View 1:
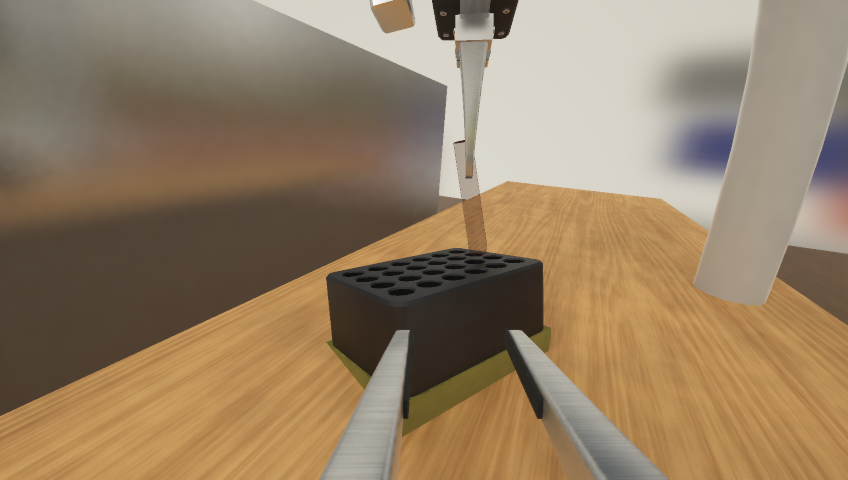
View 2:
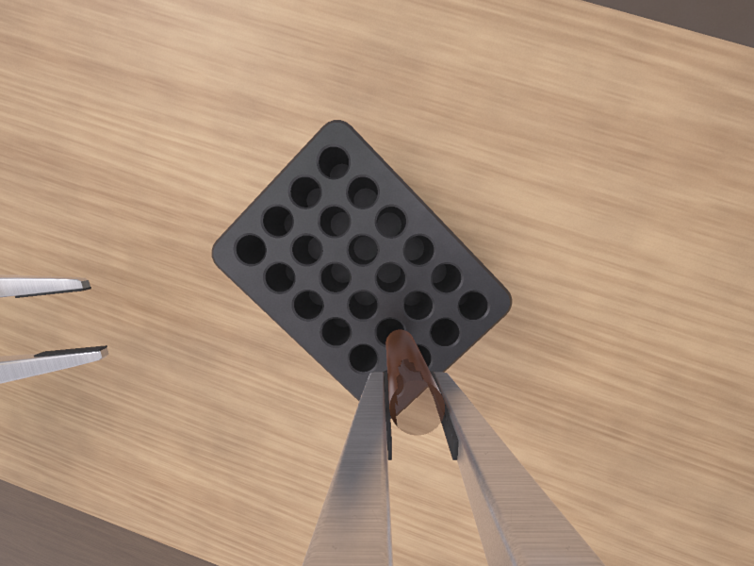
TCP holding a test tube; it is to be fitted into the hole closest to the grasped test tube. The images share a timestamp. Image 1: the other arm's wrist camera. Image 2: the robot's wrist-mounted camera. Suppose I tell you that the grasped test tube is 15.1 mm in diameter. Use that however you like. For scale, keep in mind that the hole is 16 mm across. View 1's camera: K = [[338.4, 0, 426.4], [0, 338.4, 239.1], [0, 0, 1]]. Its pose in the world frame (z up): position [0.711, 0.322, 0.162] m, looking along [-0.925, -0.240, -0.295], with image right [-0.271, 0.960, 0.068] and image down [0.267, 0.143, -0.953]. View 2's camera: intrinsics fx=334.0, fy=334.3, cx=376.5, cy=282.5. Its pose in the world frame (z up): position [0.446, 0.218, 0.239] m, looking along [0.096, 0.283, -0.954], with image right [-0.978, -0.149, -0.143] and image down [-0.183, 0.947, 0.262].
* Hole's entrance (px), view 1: (474, 261)
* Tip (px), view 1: (479, 256)
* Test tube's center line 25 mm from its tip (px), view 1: (474, 226)
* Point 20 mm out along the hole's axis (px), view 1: (474, 237)
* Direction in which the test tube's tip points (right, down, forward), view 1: [0.16, 0.98, 0.14]
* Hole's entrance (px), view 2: (390, 332)
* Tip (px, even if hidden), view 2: (399, 341)
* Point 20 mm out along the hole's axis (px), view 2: (391, 344)
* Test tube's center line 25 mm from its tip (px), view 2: (402, 351)
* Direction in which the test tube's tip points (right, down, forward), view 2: [0.02, -0.02, 1.00]
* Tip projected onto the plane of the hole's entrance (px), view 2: (399, 339)
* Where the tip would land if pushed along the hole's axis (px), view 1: (479, 260)
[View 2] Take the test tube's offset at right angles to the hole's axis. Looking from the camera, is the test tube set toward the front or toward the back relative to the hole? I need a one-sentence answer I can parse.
It is set toward the back.
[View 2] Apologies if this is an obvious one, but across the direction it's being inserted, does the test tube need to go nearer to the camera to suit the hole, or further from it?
nearer
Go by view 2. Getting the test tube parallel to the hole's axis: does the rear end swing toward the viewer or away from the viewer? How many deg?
6° away
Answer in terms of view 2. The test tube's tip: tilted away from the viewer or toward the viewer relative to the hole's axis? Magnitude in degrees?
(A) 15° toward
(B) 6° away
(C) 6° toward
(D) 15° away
B
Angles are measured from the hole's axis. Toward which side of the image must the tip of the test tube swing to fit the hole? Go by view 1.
Left
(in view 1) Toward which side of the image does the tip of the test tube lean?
Right
